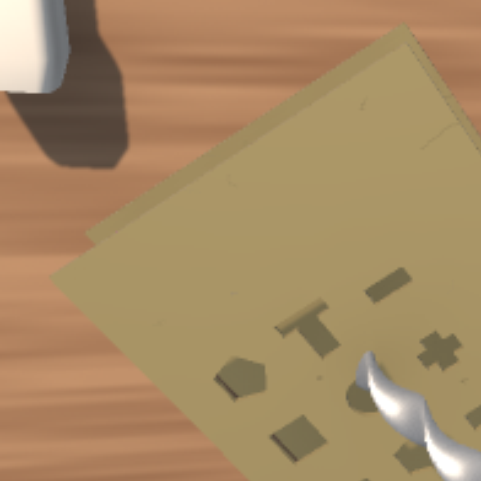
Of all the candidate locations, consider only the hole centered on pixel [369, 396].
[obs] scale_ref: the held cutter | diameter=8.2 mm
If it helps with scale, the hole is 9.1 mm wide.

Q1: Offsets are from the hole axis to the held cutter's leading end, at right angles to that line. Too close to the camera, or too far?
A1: Too close.
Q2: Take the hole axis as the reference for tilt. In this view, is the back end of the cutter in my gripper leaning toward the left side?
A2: No
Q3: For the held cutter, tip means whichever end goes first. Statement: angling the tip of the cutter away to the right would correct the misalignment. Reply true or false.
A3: true
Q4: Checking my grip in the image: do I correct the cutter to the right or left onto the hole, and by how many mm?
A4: Right, 1 mm
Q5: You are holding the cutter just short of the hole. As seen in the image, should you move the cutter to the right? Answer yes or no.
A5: Yes
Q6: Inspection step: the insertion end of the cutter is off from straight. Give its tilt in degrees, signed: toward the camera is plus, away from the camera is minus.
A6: 6°
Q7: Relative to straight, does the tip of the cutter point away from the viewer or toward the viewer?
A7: toward
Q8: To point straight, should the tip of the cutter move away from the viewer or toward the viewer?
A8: away
